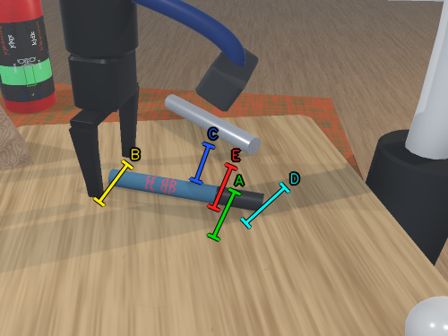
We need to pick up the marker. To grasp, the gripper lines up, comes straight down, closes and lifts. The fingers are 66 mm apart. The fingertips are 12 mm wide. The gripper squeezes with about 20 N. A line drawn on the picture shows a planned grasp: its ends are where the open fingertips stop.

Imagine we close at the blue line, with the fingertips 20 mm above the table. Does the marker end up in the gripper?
No.
